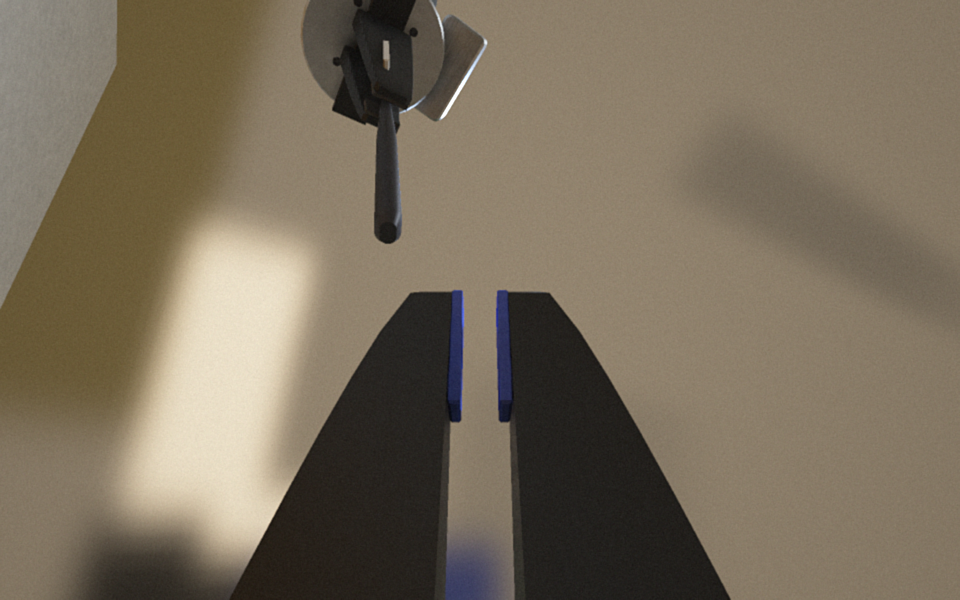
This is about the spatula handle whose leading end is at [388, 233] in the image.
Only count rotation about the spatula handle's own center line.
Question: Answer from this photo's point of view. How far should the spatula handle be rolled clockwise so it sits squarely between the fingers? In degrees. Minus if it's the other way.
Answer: +21
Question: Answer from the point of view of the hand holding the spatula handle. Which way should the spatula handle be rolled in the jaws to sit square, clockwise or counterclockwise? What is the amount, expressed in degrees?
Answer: counterclockwise, 21°
